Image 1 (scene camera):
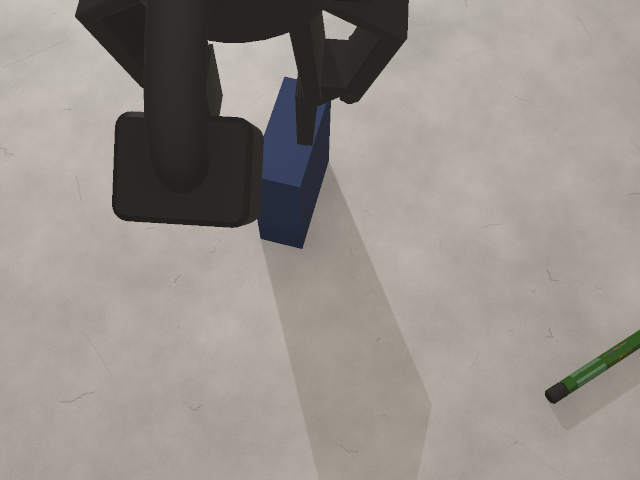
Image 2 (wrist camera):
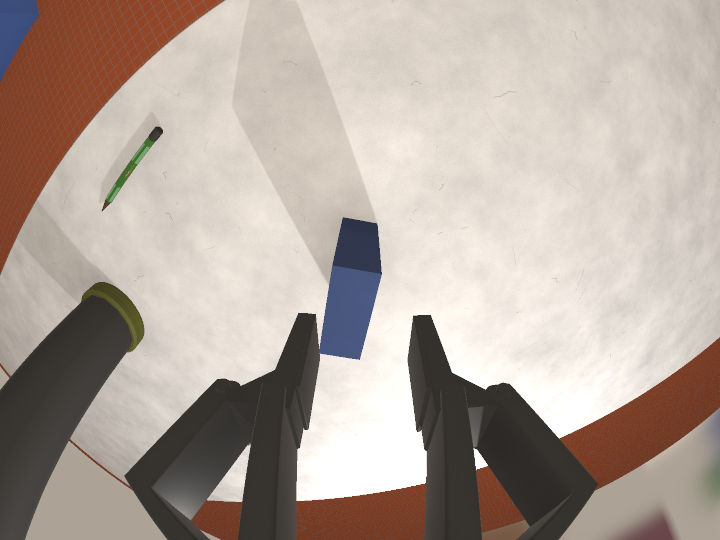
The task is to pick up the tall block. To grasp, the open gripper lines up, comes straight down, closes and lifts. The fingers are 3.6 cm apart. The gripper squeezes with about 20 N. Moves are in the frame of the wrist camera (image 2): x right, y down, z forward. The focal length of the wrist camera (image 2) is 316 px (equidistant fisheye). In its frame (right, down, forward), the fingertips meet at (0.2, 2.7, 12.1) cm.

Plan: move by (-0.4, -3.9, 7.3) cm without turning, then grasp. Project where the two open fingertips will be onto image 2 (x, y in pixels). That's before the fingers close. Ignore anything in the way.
(327, 250) and (385, 251)

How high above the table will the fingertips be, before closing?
5.2 cm

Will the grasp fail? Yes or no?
No

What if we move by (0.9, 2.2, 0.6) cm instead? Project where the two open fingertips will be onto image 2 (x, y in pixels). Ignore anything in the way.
(343, 383) and (427, 383)

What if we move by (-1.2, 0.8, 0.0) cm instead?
(288, 356) and (378, 359)
